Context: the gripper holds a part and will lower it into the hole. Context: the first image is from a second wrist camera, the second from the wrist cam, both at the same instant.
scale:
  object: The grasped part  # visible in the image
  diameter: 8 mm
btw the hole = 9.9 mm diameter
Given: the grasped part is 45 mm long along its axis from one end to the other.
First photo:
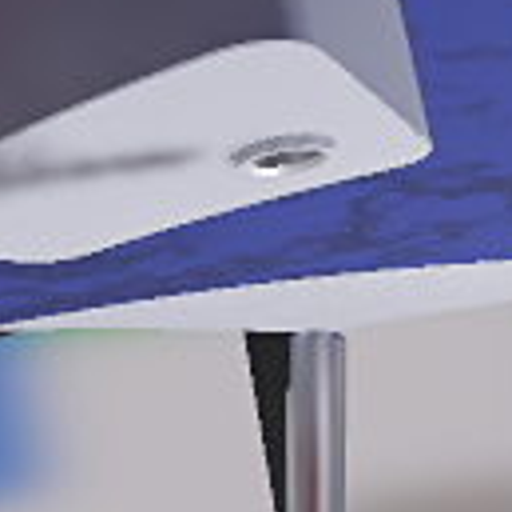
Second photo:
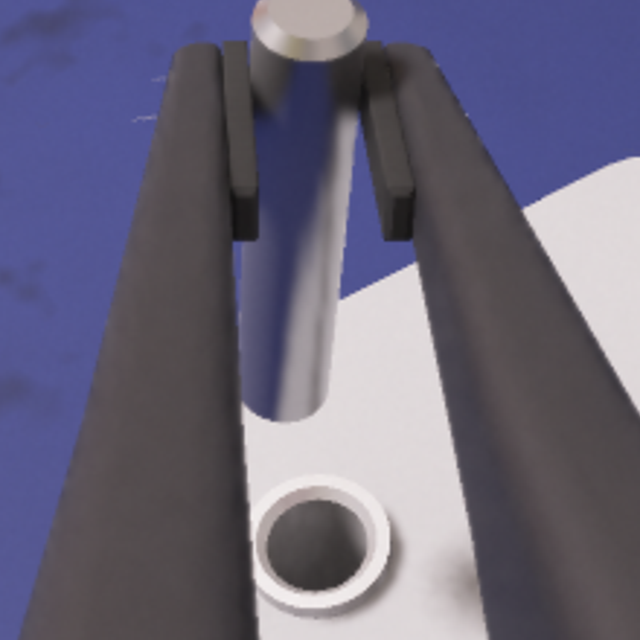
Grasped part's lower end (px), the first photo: (317, 332)
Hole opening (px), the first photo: (286, 163)
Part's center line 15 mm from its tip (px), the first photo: (317, 440)
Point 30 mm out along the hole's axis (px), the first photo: (324, 369)
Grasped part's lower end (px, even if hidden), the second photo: (282, 390)
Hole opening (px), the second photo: (315, 539)
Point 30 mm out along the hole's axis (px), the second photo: (274, 355)
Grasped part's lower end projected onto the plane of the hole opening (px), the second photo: (315, 538)
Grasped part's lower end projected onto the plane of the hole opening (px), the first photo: (286, 163)
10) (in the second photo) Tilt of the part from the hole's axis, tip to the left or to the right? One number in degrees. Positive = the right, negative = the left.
-10
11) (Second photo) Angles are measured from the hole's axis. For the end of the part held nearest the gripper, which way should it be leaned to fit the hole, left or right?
left
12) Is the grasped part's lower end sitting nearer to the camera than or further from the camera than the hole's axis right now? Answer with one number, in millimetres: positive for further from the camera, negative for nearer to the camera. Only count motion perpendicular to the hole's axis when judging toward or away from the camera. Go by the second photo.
0.1
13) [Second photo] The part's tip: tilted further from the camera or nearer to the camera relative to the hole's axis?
Further
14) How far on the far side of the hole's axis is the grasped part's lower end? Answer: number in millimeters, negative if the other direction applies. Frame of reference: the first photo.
0.1
